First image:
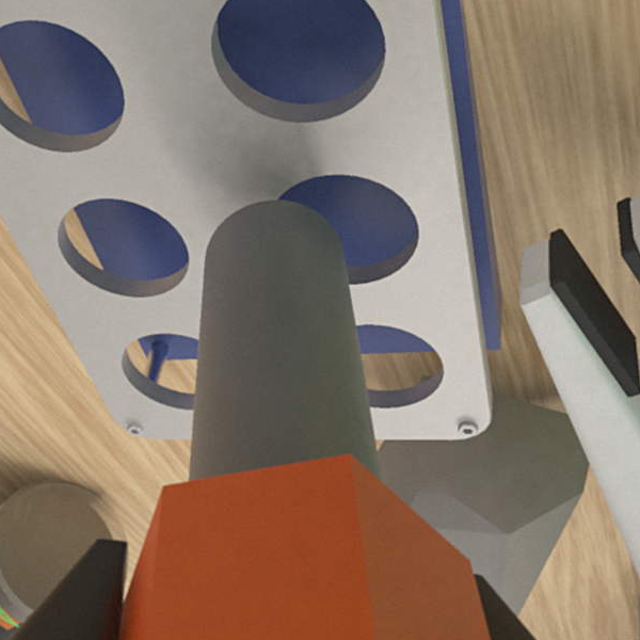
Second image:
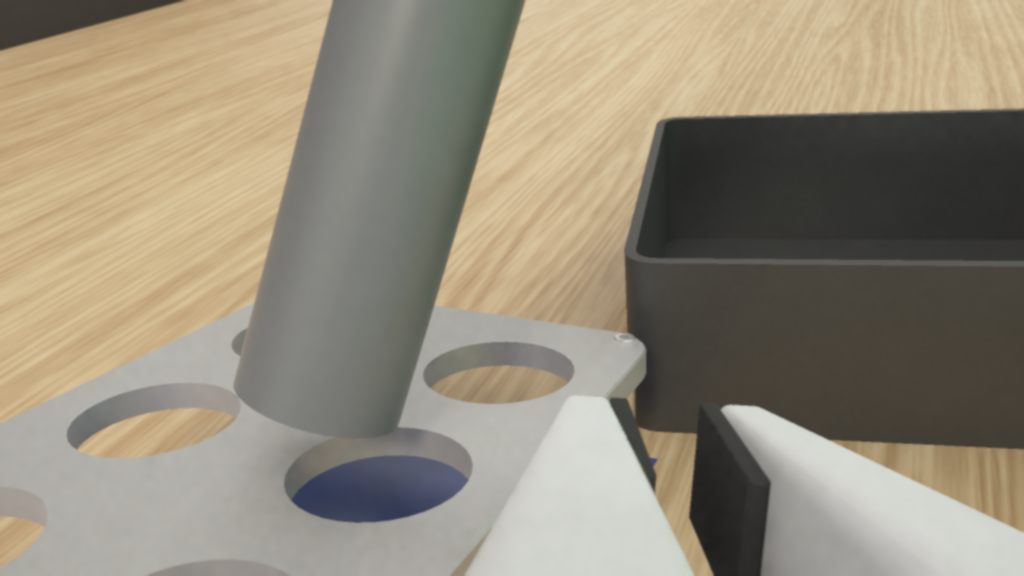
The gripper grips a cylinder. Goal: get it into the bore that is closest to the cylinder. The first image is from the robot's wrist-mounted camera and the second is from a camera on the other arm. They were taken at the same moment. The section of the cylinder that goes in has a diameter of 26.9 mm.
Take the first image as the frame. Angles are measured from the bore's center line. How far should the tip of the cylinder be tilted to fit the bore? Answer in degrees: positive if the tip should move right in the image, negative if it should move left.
+7.9°
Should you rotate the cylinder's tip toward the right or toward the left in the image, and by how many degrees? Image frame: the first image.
Toward the right, 7.9°
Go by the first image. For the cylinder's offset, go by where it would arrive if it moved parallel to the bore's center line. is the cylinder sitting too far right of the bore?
no
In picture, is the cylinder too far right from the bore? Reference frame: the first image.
No
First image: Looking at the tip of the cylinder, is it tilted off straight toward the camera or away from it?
Away
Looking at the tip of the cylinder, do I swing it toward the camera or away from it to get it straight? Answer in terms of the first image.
Toward
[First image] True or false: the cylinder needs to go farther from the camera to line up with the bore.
False
